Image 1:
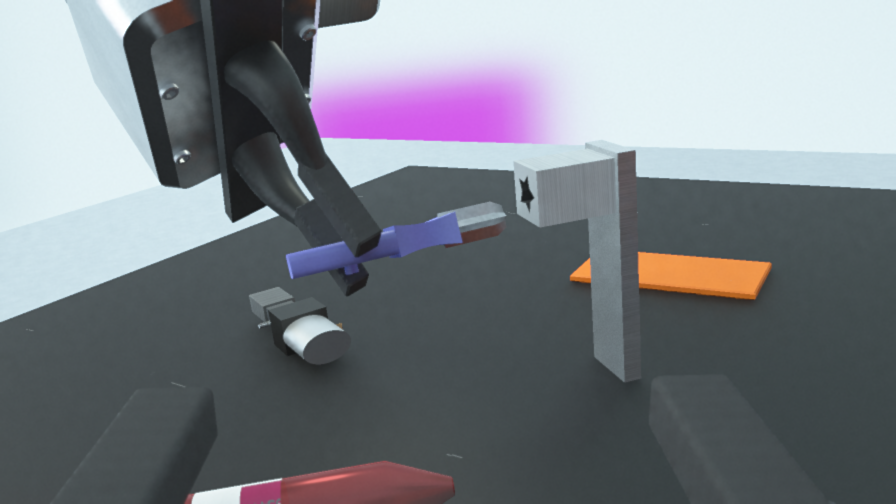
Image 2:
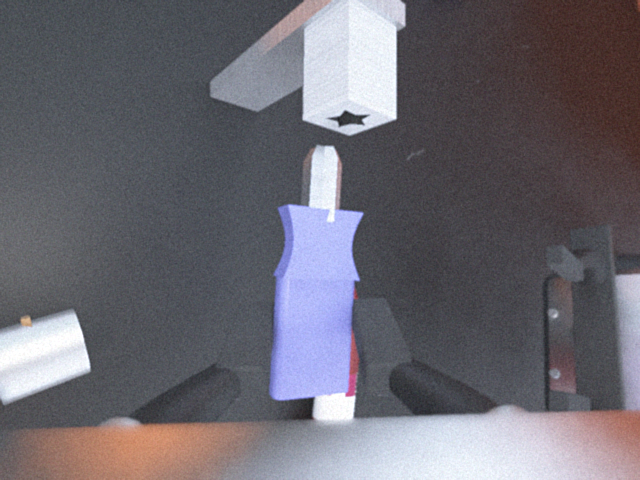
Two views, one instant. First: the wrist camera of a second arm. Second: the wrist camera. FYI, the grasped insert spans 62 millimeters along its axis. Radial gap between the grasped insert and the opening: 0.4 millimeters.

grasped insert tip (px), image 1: (502, 216)
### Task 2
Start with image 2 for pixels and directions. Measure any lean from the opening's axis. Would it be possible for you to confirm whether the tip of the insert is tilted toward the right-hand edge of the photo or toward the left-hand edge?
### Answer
It is tilted toward the right-hand edge.
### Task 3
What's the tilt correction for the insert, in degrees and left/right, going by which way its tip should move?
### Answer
2.7° left
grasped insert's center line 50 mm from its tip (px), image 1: (332, 256)
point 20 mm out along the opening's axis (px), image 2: (348, 198)
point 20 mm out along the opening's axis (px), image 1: (459, 205)
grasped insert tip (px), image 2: (324, 148)
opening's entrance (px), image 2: (349, 119)
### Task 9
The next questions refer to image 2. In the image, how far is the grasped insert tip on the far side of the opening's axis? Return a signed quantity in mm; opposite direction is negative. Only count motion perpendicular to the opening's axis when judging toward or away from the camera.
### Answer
2.8
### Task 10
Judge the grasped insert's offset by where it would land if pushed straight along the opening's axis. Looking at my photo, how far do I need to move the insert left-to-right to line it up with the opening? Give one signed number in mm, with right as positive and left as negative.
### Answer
+6.2 mm
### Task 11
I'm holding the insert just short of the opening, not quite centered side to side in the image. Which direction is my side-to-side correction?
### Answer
Rightward.
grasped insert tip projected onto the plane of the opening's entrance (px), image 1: (524, 212)
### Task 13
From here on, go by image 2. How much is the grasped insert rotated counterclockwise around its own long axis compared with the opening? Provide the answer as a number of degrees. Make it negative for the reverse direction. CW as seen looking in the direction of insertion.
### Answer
17.6
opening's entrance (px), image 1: (526, 193)
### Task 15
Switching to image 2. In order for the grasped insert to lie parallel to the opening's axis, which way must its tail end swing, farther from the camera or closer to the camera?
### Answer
closer
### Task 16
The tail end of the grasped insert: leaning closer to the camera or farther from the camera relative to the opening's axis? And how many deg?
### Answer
farther, 1.7°
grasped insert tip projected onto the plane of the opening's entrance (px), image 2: (324, 123)
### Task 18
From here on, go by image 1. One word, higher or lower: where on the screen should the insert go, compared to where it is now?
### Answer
higher
